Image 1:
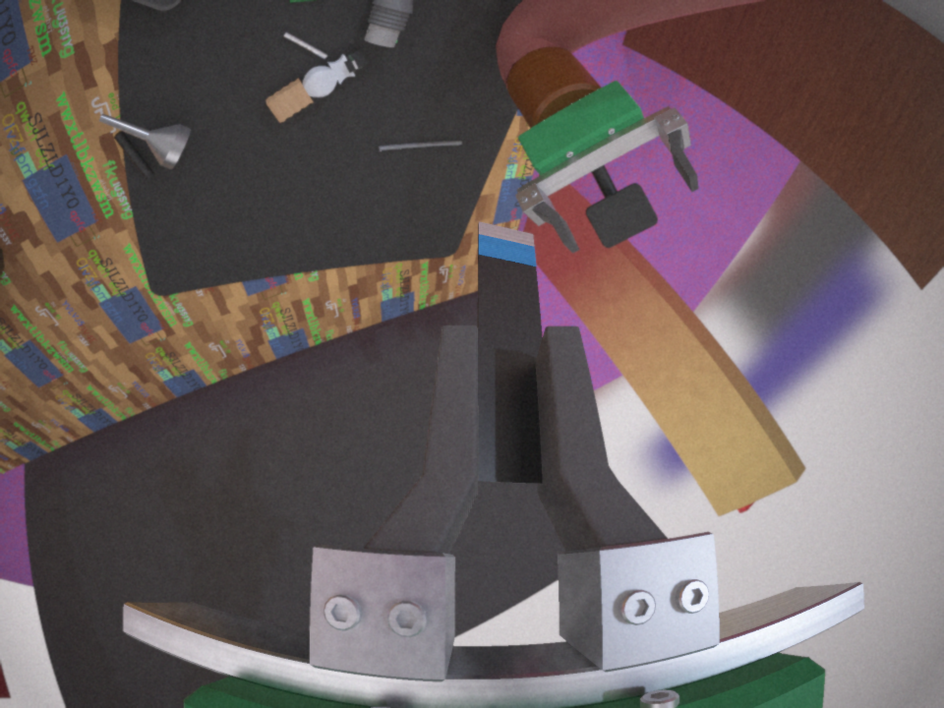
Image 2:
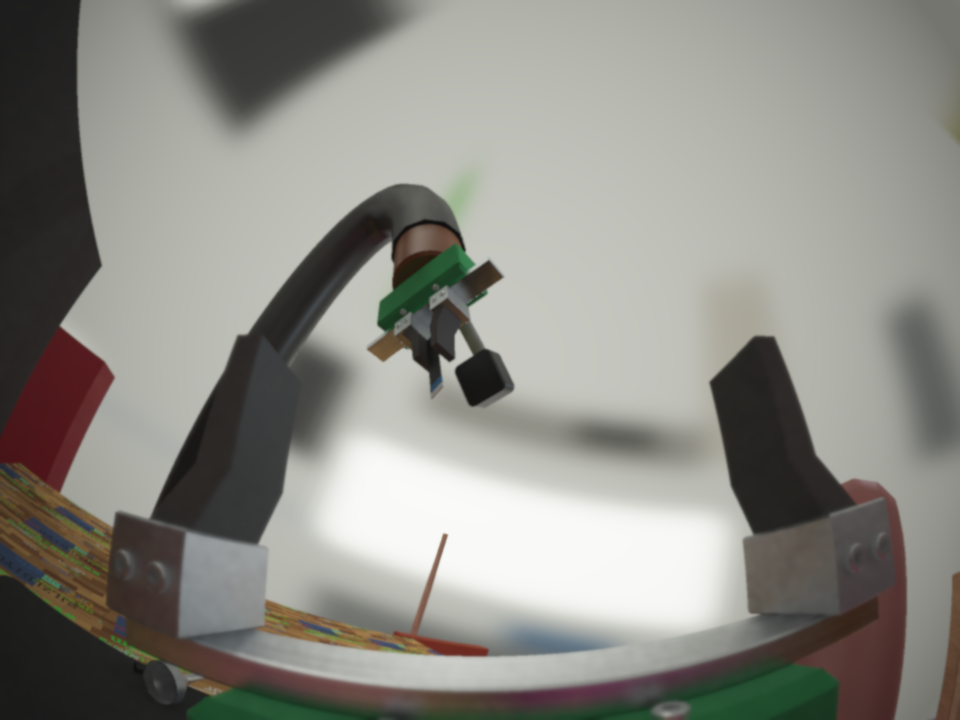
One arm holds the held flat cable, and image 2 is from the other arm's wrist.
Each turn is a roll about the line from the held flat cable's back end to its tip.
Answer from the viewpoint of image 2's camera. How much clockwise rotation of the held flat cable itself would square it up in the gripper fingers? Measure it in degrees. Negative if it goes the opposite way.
16
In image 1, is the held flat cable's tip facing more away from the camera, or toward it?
Away
